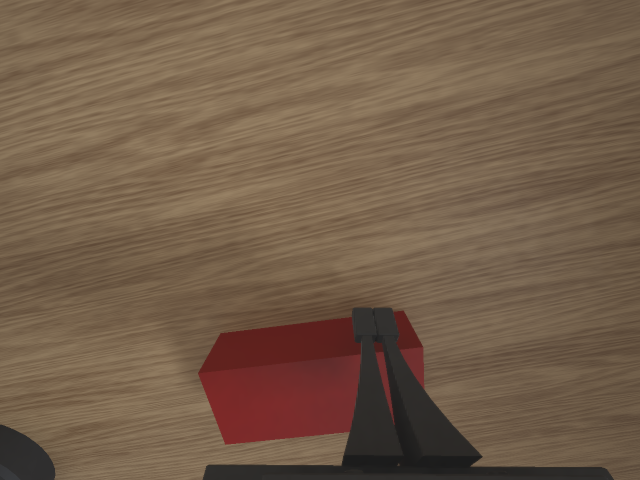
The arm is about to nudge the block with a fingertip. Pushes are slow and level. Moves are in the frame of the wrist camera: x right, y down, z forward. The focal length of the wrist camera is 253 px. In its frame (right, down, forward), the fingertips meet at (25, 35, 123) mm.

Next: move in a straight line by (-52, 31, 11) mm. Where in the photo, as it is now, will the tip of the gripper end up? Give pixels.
(269, 365)

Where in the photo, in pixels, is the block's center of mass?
(316, 376)

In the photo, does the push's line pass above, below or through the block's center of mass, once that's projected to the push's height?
Above it

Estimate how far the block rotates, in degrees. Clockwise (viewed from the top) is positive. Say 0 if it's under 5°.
-10
